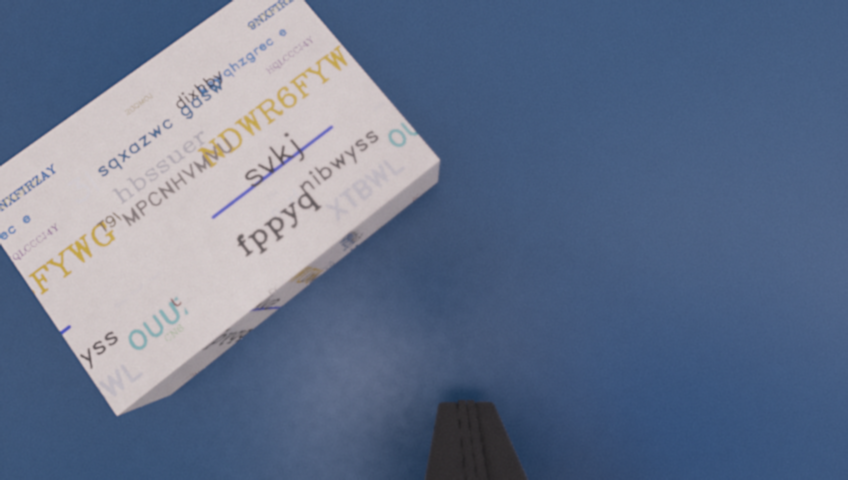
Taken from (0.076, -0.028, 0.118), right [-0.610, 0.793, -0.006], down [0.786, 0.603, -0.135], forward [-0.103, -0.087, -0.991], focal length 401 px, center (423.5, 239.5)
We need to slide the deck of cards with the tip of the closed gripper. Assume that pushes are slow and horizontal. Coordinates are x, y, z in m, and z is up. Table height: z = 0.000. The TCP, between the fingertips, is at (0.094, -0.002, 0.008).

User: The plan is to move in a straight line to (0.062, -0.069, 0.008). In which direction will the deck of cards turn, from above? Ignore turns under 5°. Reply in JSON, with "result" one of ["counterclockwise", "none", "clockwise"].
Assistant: {"result": "counterclockwise"}
